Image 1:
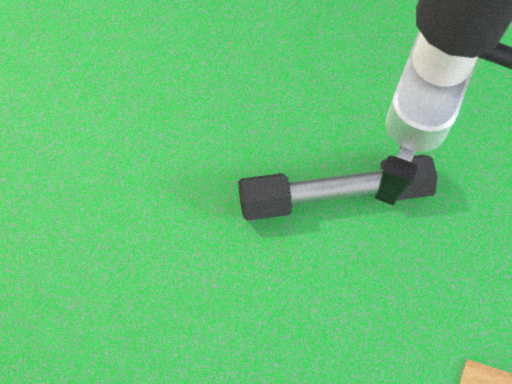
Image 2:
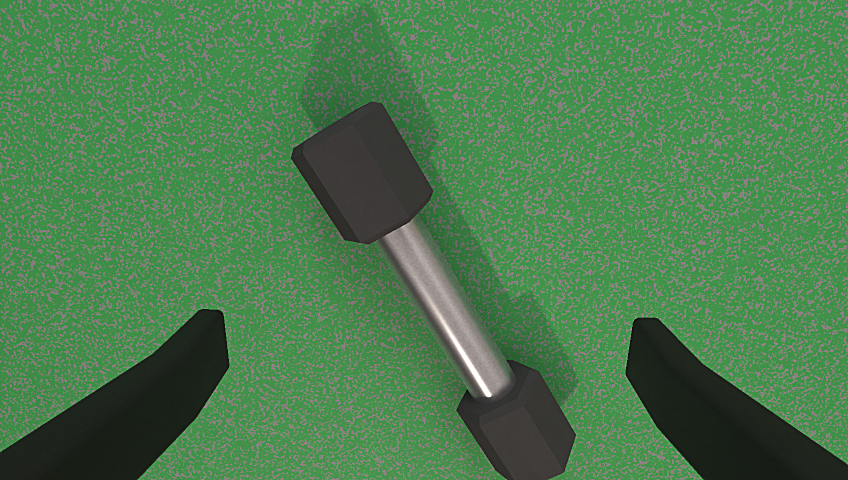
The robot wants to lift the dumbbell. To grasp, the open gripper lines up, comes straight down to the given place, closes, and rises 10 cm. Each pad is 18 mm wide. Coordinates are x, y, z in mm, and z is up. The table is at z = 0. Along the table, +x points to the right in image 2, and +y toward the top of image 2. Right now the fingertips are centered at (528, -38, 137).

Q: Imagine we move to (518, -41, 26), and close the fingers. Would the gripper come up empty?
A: Yes.
